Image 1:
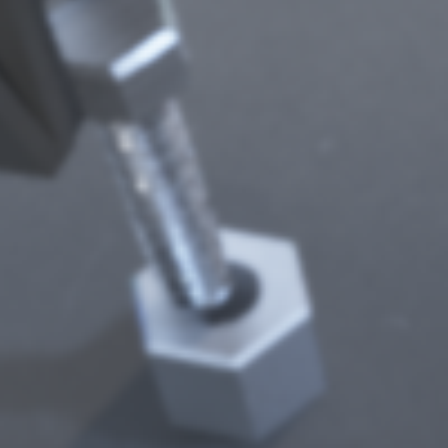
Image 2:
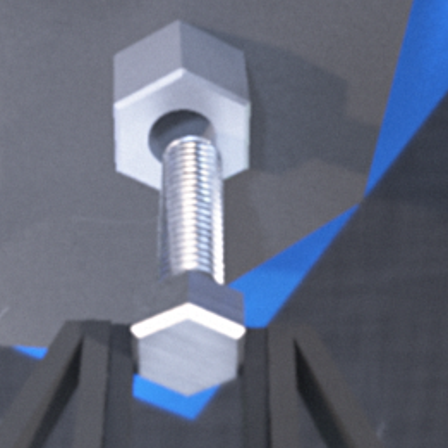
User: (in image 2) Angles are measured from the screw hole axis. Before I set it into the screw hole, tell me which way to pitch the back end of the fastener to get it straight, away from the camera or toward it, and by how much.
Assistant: Toward the camera by 4°

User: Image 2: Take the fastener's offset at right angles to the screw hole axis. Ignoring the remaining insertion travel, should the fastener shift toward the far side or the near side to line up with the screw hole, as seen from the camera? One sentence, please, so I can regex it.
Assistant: It should shift toward the near side.

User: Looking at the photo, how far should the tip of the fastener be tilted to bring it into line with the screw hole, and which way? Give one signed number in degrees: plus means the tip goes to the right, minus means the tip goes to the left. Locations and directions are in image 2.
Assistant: -3°

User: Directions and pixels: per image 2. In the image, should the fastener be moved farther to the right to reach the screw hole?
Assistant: No
